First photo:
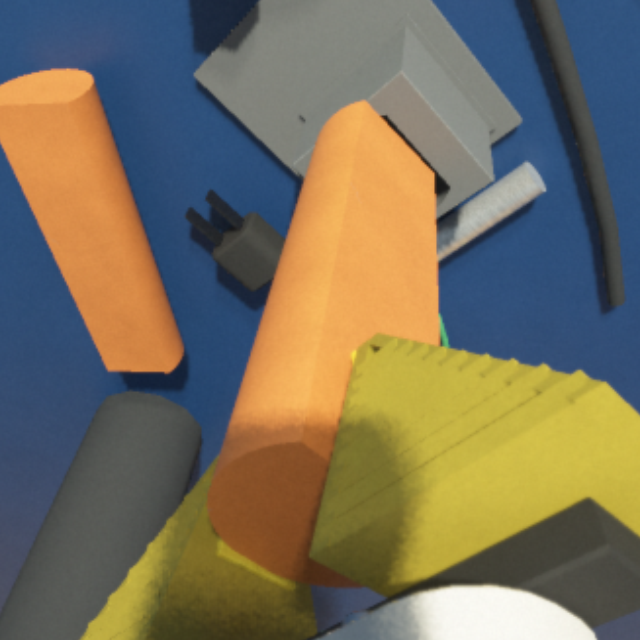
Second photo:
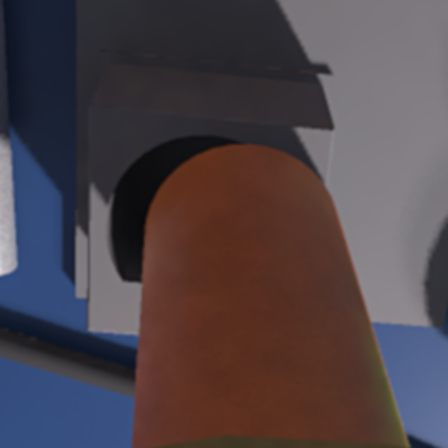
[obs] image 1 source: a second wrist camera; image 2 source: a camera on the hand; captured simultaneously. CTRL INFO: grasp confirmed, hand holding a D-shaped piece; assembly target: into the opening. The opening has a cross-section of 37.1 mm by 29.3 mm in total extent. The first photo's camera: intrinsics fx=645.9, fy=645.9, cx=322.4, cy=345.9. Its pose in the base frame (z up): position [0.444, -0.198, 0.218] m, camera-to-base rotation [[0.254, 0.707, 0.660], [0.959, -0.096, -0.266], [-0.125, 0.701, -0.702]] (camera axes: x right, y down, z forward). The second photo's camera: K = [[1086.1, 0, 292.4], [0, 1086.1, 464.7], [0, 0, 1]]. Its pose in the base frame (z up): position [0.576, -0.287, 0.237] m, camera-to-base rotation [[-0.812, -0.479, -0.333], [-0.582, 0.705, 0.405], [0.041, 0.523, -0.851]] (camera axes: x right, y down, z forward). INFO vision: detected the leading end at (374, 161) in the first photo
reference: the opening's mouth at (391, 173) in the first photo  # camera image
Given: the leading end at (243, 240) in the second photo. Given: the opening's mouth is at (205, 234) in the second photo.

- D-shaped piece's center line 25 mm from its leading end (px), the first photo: (369, 201)
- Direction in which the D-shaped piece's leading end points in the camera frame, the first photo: [0.12, -0.64, 0.76]
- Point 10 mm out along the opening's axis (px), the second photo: (203, 253)
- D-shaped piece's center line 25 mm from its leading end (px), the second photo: (250, 301)
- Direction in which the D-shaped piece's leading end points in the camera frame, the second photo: [-0.08, -0.58, 0.81]
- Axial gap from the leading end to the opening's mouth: 2.4 mm
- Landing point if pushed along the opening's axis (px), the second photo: (243, 236)
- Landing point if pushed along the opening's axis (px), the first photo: (374, 157)
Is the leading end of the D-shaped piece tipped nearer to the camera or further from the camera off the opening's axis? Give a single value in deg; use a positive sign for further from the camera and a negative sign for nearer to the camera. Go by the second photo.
-4
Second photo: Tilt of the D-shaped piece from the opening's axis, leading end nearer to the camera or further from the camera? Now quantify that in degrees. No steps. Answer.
4° nearer
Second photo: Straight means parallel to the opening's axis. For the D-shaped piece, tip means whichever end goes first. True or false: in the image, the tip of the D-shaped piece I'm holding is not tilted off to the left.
False
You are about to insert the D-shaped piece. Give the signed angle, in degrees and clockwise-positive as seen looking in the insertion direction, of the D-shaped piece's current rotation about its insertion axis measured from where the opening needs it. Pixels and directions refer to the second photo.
-2°
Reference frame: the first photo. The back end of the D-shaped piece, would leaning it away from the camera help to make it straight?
Yes
